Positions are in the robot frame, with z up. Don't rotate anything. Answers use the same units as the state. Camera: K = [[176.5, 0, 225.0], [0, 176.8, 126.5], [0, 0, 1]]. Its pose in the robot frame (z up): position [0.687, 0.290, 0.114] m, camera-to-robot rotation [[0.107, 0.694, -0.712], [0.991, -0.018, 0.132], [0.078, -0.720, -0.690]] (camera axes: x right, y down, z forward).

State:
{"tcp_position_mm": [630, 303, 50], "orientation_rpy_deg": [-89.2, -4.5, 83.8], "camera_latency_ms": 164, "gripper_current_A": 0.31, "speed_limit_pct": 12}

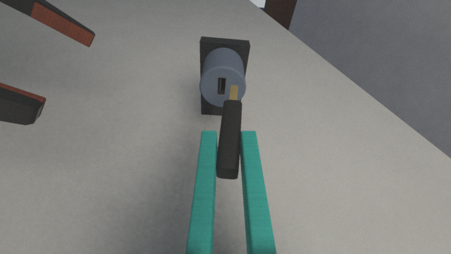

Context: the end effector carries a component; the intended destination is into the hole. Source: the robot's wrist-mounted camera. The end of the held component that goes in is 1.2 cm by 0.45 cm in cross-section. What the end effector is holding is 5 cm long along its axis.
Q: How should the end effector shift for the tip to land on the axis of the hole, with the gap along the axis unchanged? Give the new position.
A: [629, 296, 46]
